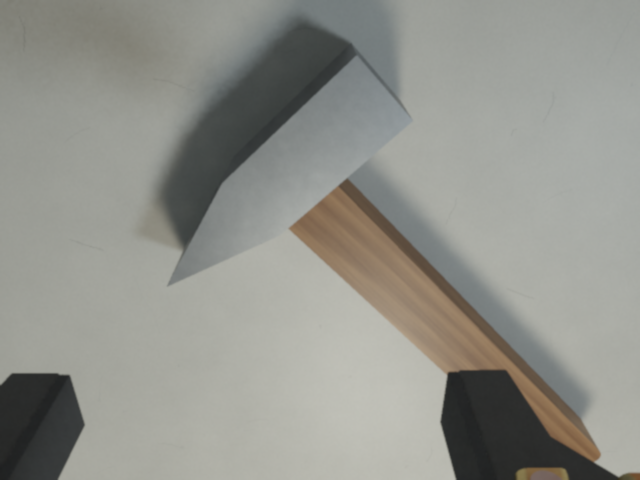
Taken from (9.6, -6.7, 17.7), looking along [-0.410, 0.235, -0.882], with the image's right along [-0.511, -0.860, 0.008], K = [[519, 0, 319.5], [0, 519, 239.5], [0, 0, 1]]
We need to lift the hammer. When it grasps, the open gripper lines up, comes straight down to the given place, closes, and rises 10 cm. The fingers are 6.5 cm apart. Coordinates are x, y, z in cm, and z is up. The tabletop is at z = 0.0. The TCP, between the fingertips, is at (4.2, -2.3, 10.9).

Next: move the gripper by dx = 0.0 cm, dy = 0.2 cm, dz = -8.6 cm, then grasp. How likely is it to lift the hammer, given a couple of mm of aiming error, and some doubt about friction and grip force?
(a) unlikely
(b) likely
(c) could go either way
b

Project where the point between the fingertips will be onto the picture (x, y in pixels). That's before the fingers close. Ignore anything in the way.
(280, 206)

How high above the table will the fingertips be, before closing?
2.3 cm

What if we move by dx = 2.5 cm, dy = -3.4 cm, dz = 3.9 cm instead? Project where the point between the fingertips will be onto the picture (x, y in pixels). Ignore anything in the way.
(403, 396)

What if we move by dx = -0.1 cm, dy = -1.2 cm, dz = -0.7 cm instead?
(321, 347)
